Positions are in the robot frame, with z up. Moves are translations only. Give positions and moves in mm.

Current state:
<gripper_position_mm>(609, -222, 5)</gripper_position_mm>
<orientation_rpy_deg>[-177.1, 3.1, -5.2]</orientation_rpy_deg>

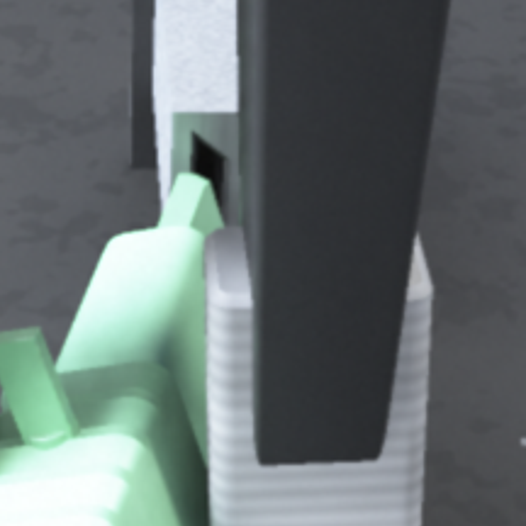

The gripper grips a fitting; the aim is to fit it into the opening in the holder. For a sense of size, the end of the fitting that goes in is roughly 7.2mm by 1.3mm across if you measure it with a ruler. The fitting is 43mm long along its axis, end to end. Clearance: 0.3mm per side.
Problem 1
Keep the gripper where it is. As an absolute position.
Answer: (609, -222, 5)
